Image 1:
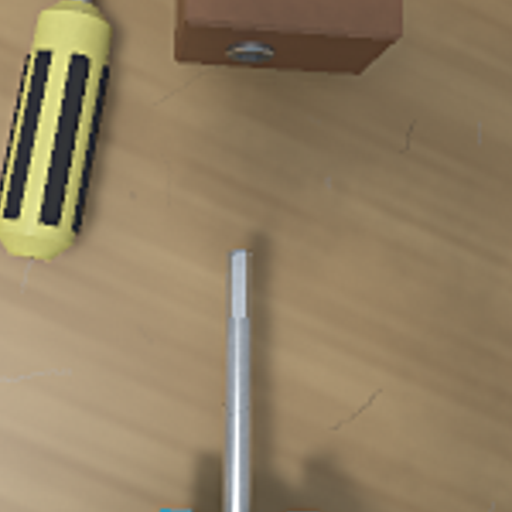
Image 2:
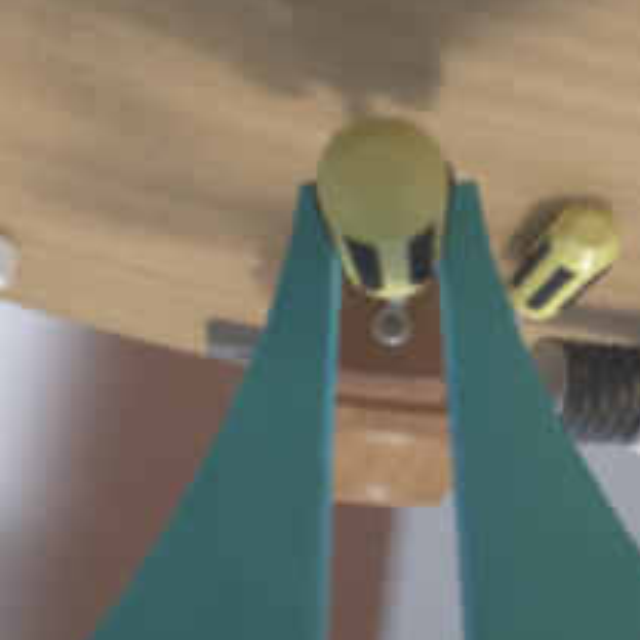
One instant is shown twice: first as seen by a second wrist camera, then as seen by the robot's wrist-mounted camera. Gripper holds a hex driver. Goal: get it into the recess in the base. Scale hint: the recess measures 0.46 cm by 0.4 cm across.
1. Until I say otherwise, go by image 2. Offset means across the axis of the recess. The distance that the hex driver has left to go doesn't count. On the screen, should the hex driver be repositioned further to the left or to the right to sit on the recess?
It should be repositioned further to the left.
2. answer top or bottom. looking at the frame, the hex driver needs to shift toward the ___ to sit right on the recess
top
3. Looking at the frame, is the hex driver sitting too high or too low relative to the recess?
Too low
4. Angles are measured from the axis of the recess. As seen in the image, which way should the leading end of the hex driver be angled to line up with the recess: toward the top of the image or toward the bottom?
bottom
